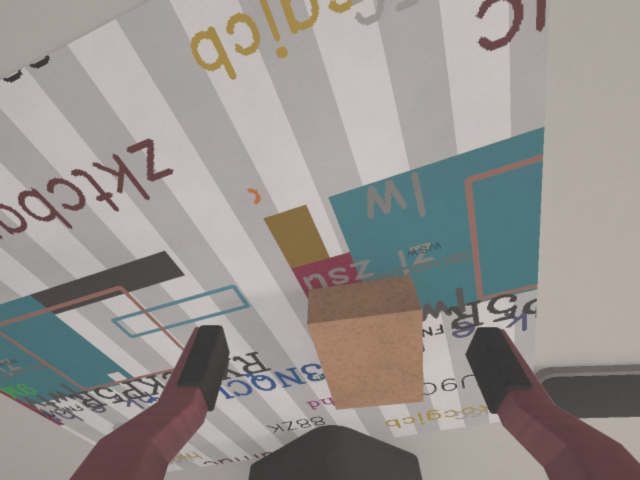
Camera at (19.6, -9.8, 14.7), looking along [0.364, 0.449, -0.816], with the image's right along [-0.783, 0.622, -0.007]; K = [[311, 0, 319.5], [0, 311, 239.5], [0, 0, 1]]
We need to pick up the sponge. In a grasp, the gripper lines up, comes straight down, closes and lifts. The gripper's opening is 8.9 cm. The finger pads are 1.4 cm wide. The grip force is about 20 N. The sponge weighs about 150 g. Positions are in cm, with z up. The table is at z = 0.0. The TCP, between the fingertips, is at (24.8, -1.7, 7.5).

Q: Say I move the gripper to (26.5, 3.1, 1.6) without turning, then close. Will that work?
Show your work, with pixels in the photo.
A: Open fingertips: (291, 308) and (437, 309)
Their height above the table: 1.6 cm
Way in: clear.
The fingers overlap it by 1.2 cm from their tips.
Width at the pads: 6.7 cm
Once gripped, the pads press on it about 5° from head-on.
Weight: about 150 g
Center of mass: (369, 349), 4.4 cm horizontally from the middle of where it's gripped
The pads can hold that.
Answer: Yes

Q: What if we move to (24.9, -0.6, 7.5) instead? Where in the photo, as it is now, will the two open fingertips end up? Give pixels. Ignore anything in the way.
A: (247, 354) and (480, 355)

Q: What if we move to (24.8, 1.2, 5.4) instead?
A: (284, 330) and (476, 332)

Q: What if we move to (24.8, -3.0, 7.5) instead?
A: (197, 319) and (454, 321)
